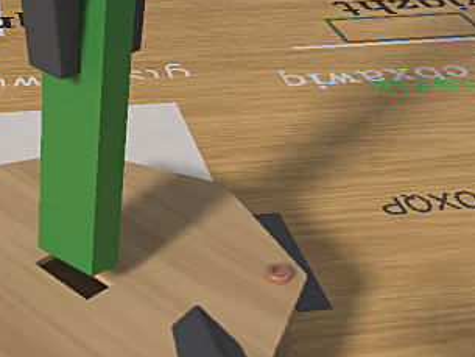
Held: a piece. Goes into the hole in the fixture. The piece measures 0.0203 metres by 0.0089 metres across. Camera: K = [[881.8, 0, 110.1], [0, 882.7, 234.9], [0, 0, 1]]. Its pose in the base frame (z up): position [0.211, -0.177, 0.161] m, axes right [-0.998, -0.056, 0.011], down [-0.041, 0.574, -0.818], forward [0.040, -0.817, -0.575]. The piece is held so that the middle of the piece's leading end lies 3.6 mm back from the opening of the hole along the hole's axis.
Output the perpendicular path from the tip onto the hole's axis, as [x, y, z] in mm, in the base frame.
[0.9, 1.0, 0.0]
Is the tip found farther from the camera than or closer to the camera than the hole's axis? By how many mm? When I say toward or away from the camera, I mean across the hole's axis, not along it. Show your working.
Tip at (77, 260), hole at (73, 273)
Gap along the axis ≈ 3.6 mm
Pushed straight in, it lands at (77, 271)
Its miss has a component of 2.1 px farther from the camera
Scale that way ≈ 2.38 px/mm
Offset = 2.1 / 2.38 = 0.9 mm
Final answer: farther, 0.9 mm
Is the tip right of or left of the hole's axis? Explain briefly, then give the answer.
Tip at (77, 260), hole at (73, 273)
Gap along the axis ≈ 3.6 mm
Pushed straight in, it lands at (77, 271)
Its miss has a component of 3.8 px right
Scale that way ≈ 3.91 px/mm
Offset = 3.8 / 3.91 = 1.0 mm
Final answer: right
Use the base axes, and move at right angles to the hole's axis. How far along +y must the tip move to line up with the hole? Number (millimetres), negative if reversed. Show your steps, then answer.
Move right ≈ -1.0 mm, along [-1.00, -0.10, 0.00]
Move farther from the camera ≈ -0.9 mm, along [0.10, -1.00, 0.00]
y: -1.0 × -0.1 + -0.9 × -1.0 = 1.0 mm
Final answer: 1.0
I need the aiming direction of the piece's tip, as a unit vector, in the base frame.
[0.04, 0.18, -0.98]
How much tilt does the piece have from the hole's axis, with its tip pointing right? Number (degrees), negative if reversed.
-3
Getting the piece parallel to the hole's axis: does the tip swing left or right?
right
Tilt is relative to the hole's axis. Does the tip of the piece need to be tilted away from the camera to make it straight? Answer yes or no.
yes
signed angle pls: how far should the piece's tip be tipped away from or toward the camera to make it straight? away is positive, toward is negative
+10°
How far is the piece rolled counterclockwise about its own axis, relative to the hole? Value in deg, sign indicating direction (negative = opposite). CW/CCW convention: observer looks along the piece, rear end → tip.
0
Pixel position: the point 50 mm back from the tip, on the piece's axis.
(85, 65)
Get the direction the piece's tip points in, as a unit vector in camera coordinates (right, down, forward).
[-0.06, 0.91, 0.42]
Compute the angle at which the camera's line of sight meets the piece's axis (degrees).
64°
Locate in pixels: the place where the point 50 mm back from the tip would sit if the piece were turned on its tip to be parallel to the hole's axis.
(74, 78)
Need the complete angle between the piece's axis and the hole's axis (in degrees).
11°
